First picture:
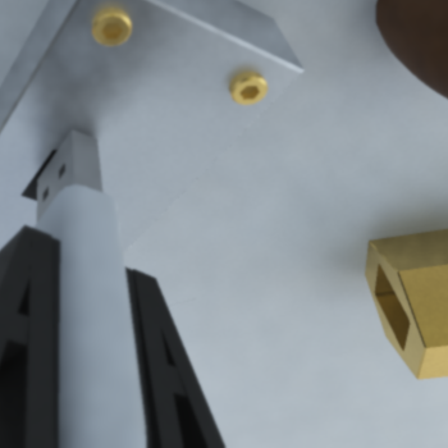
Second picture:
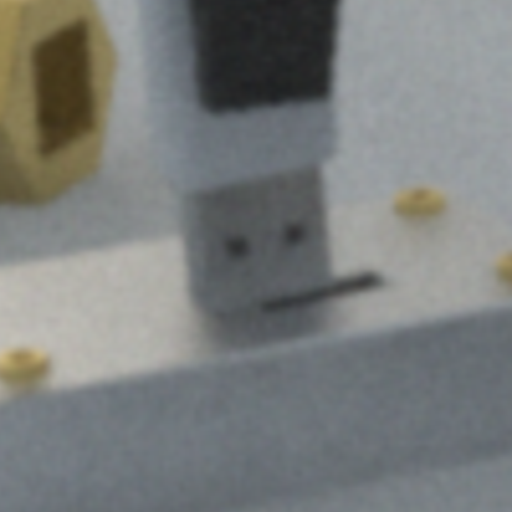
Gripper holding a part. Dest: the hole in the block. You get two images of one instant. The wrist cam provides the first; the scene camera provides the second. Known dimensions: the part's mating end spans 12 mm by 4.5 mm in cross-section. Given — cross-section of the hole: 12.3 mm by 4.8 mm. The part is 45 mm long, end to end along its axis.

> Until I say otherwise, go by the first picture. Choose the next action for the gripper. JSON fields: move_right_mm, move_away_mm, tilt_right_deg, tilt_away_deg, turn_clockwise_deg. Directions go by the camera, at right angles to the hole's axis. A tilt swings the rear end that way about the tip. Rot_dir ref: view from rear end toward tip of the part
{"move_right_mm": -2.6, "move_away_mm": 4.6, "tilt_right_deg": -1, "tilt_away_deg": 2, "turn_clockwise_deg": 0}
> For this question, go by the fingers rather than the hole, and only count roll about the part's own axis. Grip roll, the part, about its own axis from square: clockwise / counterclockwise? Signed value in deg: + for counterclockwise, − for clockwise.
6.6
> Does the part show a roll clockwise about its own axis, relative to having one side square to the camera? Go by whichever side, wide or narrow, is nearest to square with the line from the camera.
Yes
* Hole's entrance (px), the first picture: (49, 177)
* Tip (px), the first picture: (66, 159)
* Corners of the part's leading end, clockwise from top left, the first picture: (71, 128), (98, 138), (62, 188), (36, 179)
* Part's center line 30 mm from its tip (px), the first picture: (72, 357)
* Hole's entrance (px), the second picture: (319, 290)
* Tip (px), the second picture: (262, 296)
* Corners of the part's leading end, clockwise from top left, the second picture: (188, 303), (315, 274), (335, 288), (207, 318)
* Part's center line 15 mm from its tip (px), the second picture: (245, 131)
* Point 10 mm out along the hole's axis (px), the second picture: (313, 180)
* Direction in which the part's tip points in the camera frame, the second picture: [0.09, 0.95, 0.30]
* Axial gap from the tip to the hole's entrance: 0.4 mm
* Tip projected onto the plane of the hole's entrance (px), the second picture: (262, 300)
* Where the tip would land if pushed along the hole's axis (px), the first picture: (66, 157)
